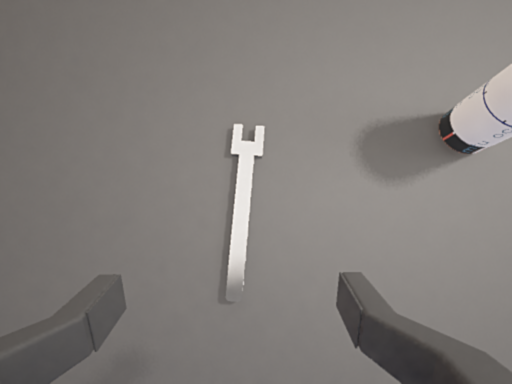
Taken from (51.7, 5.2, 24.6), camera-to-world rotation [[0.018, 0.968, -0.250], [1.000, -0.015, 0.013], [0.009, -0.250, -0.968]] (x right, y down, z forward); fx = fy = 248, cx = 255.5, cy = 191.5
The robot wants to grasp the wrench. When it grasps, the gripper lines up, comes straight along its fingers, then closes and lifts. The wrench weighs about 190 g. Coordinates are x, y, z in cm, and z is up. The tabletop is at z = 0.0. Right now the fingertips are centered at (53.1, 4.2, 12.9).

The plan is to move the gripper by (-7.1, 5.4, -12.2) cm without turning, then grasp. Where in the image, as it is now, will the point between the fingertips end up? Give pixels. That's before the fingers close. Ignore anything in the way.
(296, 196)

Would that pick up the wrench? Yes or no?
No
